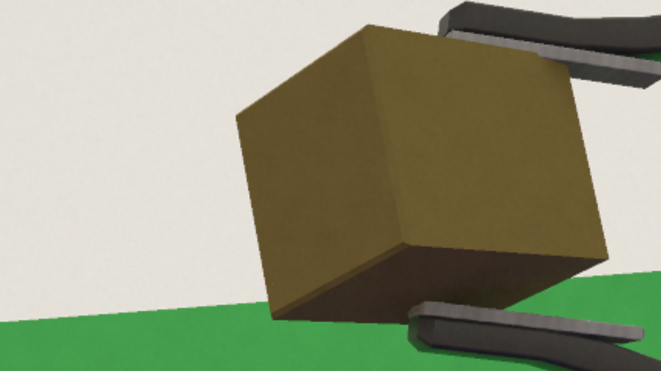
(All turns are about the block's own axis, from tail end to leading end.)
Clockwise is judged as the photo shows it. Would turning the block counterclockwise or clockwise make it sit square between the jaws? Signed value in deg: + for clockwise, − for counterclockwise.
17.9
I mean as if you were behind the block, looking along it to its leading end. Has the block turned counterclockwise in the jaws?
no
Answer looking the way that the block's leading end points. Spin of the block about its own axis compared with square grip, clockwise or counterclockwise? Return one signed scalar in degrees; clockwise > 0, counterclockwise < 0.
17.9
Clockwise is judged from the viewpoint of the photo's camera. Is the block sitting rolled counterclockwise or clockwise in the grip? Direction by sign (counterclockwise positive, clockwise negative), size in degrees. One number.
17.9
